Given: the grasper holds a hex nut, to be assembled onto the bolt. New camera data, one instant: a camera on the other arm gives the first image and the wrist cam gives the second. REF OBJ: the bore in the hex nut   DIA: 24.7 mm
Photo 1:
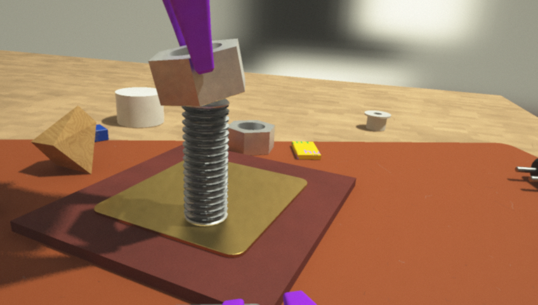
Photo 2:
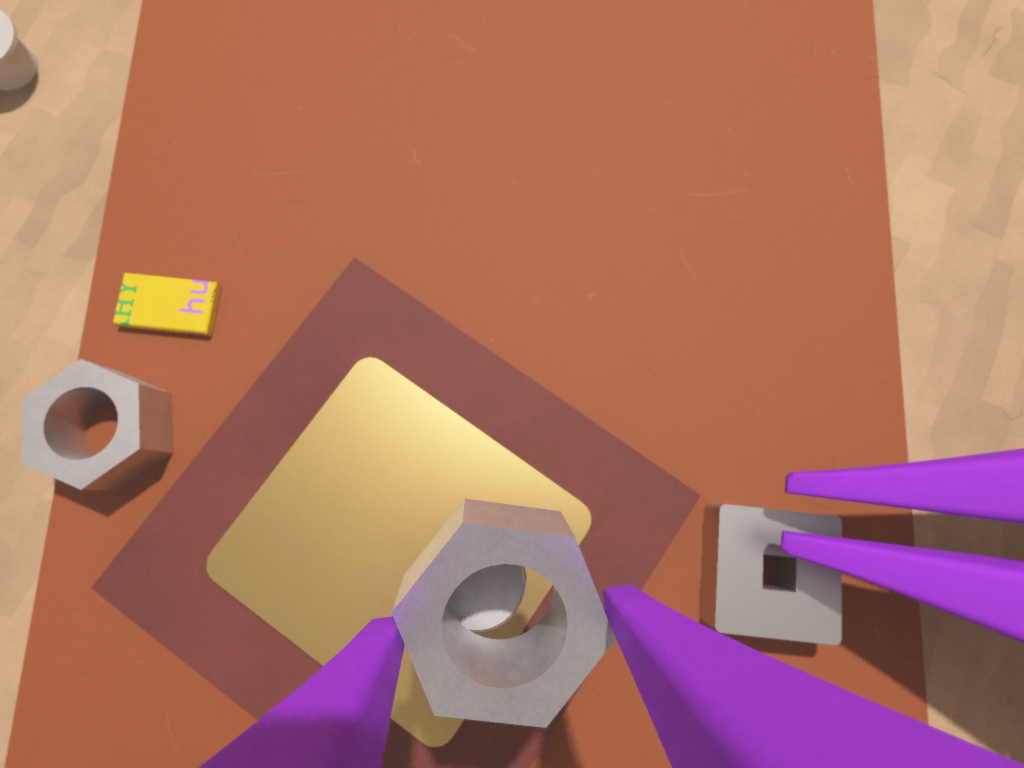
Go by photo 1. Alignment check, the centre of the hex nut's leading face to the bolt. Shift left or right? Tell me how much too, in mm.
0 mm
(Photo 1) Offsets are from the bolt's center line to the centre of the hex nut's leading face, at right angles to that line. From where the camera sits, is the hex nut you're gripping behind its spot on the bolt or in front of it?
In front
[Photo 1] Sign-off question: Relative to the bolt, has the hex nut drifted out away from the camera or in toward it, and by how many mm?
In toward the camera, 6 mm
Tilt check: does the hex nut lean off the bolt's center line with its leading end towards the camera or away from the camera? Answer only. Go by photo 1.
away
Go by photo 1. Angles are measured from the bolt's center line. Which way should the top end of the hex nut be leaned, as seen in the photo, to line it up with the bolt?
Right
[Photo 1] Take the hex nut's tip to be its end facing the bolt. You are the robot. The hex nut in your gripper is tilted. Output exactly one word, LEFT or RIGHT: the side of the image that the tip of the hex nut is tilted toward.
RIGHT
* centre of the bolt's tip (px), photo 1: x=205, y=100
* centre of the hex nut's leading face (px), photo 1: x=205, y=92
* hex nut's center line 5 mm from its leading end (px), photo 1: x=202, y=82
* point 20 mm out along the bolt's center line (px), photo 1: x=205, y=58
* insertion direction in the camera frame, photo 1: [-0.05, 0.94, 0.34]
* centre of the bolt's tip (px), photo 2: x=477, y=581
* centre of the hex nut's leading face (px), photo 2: x=500, y=586
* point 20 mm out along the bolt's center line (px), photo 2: x=472, y=596
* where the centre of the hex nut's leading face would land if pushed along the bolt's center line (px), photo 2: x=500, y=583
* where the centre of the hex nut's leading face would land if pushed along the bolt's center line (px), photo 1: x=205, y=102
